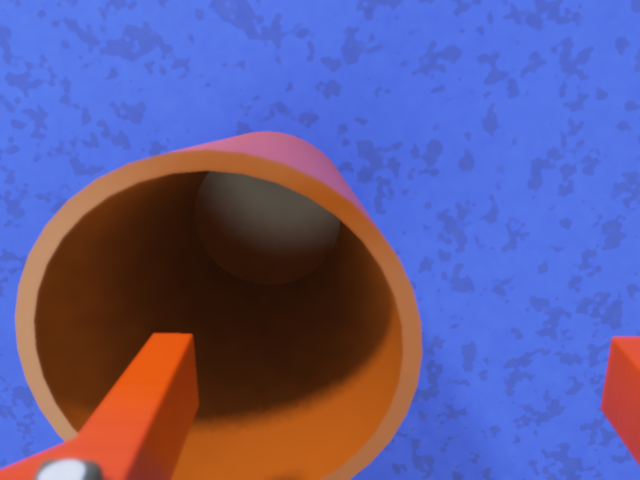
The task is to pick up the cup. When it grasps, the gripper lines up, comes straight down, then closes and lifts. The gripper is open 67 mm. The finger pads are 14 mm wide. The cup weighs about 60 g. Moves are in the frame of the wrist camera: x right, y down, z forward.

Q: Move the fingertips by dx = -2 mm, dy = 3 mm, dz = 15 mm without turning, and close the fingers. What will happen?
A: It's held firmly, and lifts cleanly.

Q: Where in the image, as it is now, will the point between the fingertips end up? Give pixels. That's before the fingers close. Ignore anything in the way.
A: (378, 369)
